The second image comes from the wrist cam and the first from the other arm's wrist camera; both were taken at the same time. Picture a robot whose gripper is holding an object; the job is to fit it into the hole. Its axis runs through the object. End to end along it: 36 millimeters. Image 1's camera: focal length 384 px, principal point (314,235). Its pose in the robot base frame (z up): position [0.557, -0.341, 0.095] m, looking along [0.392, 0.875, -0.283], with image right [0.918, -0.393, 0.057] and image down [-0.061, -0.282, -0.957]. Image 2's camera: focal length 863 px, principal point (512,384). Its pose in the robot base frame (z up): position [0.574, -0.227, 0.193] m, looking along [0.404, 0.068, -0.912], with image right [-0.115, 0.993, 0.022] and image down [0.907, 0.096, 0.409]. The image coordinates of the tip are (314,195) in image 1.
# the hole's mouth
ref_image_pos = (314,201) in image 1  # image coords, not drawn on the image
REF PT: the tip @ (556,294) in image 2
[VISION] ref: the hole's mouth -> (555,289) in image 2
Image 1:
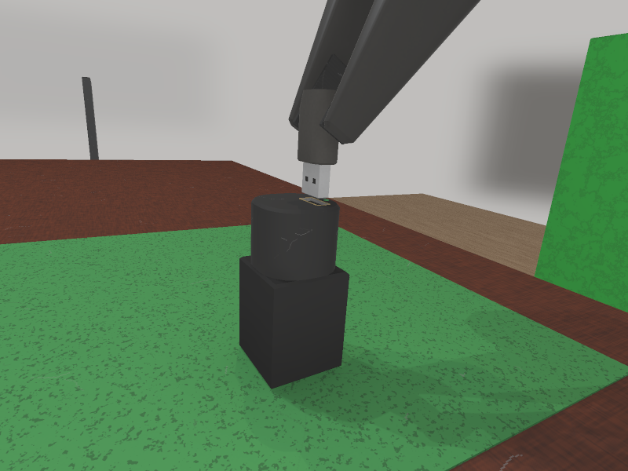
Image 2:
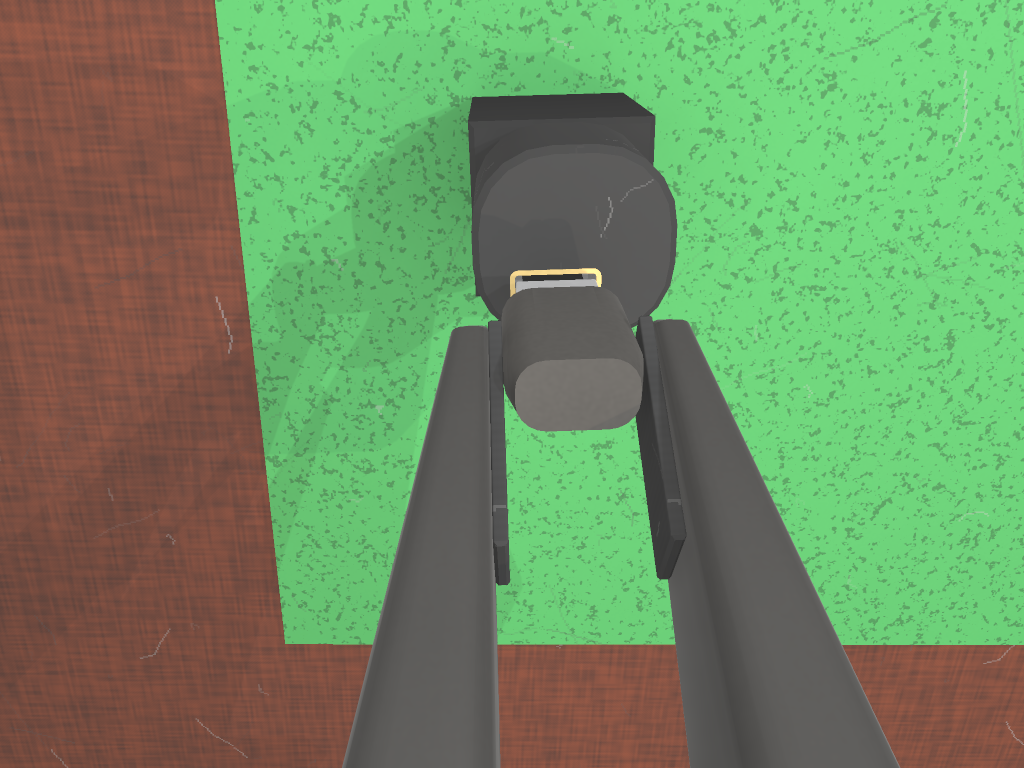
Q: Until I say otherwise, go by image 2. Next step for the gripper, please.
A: It's lined up and straight, so guide it straight in.
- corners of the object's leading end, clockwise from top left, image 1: (301,192), (311,192), (328,197), (318,198)
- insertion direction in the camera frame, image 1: [-0.06, 0.96, 0.28]
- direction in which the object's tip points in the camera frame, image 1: [-0.06, 0.96, 0.28]
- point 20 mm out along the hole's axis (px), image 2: (566,336)
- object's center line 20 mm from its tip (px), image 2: (566,342)
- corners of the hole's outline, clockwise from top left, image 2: (514,275), (596,273), (595,303), (515,306)
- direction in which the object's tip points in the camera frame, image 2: [-0.02, -0.41, 0.91]
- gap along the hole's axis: 0.0023 m
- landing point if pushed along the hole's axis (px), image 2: (555,289)
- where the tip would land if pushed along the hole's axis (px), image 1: (314,201)
